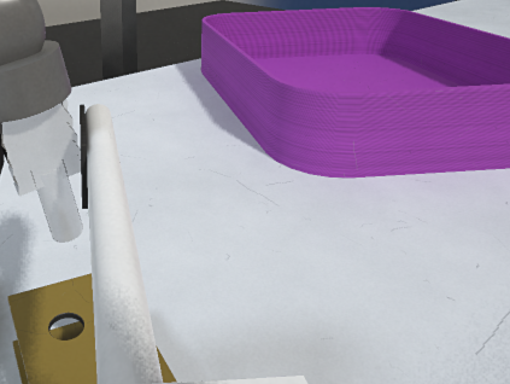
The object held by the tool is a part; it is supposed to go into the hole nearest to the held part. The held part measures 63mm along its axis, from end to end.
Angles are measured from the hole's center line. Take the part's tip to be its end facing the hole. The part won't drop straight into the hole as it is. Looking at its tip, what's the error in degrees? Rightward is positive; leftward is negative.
+12°
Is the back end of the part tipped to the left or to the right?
left
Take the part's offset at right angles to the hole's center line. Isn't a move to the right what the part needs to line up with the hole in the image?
No
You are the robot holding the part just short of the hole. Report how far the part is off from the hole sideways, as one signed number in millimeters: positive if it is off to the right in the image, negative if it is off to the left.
+2.0 mm
